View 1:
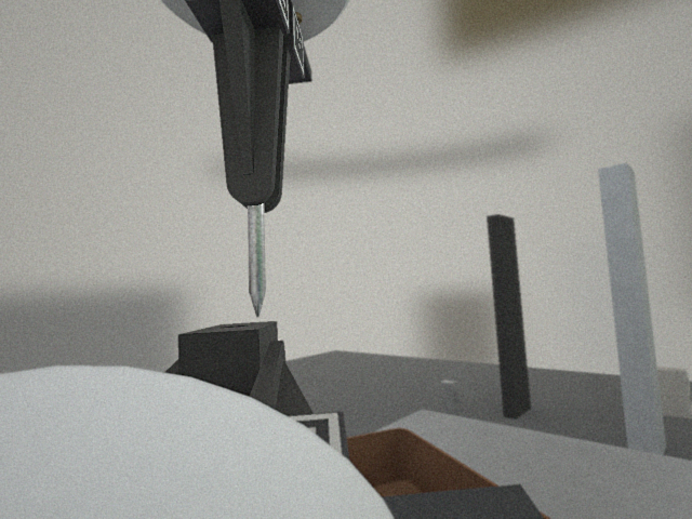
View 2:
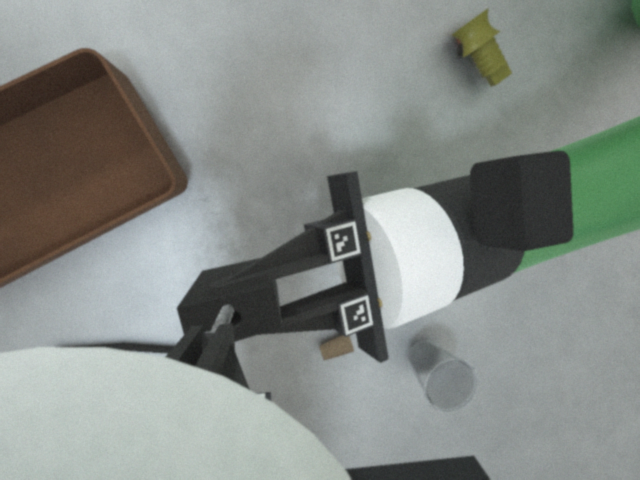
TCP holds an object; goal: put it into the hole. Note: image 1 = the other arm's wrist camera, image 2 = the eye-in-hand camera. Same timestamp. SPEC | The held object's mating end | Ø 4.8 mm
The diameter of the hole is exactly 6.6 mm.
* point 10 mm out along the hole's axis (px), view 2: x=230, y=328
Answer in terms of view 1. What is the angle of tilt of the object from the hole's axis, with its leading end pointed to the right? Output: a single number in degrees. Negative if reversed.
-1
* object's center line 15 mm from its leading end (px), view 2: x=224, y=318
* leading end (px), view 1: x=257, y=317
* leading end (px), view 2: x=230, y=304
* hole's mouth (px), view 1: x=233, y=326
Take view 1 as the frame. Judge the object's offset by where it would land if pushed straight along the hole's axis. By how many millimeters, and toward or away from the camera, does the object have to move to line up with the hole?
1.8 mm away from the camera.
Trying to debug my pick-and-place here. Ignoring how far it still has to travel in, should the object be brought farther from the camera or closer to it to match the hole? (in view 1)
Farther
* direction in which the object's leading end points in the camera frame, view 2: [-0.10, -0.16, 0.98]
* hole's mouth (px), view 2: x=233, y=318
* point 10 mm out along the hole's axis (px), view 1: x=232, y=290
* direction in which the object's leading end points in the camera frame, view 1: [0.05, 0.99, -0.15]
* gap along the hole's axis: 2.1 mm
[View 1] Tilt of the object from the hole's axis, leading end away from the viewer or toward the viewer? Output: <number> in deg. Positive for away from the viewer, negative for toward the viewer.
-3
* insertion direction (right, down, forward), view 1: [0.06, 0.99, -0.10]
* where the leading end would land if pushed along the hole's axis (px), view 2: x=230, y=303
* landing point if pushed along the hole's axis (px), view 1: x=258, y=325
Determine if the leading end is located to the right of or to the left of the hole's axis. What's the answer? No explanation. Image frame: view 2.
left
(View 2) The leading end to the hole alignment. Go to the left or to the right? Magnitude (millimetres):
right, 2.5 mm
